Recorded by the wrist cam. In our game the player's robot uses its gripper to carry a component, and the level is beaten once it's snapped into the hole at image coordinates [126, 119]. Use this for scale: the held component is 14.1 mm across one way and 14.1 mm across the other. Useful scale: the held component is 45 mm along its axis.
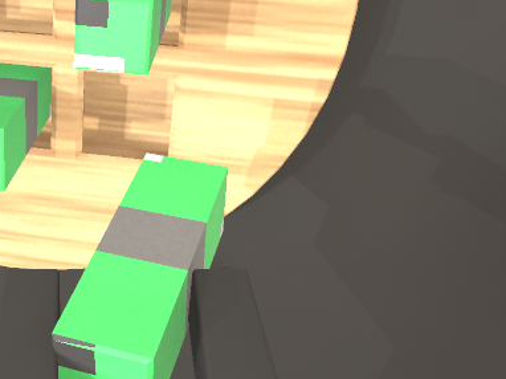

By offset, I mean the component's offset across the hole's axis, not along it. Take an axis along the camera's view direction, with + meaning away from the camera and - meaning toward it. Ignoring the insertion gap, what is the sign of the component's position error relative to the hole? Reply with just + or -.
-
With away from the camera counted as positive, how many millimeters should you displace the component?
10 mm
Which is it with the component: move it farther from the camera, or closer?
Move it farther from the camera, 10 mm.
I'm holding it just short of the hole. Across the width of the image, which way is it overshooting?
To the right.
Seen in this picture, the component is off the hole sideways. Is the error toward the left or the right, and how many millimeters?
Toward the right, 15 mm
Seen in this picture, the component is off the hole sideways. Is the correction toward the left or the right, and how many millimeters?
Toward the left, 15 mm
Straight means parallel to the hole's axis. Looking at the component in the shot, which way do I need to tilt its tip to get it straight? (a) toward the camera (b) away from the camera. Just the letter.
b
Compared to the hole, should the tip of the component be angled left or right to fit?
Left.
